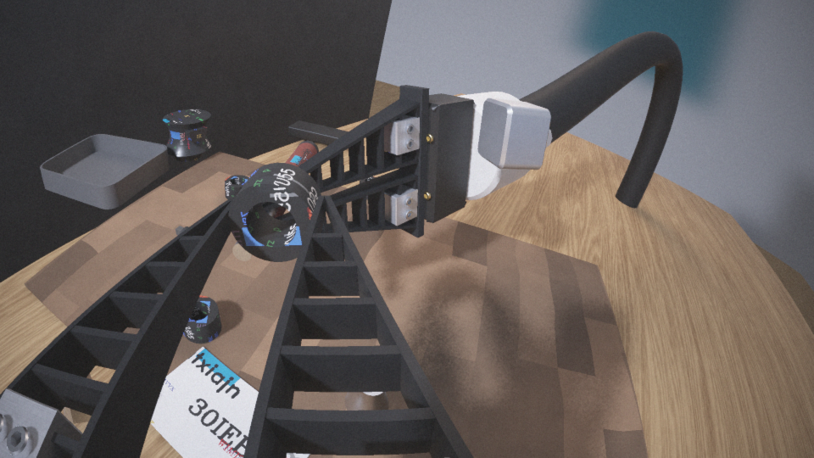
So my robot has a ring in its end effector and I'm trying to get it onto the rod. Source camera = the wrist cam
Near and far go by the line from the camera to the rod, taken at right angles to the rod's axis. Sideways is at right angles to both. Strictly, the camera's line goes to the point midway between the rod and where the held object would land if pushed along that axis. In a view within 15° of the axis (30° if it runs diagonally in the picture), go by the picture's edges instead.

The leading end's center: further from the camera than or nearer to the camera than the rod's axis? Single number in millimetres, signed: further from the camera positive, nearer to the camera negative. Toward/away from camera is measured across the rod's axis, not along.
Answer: -32
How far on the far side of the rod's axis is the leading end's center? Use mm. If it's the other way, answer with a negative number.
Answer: -32
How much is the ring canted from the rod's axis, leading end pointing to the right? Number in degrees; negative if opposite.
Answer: -3
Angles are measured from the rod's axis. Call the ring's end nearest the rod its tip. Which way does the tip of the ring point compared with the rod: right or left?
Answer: Left
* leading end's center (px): (282, 200)
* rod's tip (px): (242, 252)
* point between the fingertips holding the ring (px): (278, 204)
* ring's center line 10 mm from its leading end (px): (274, 216)
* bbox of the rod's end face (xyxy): [232, 243, 251, 261]
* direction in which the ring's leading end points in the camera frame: [-0.07, -0.53, 0.84]
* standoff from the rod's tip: 6 mm
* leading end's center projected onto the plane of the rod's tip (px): (287, 191)
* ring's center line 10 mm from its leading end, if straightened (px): (273, 215)
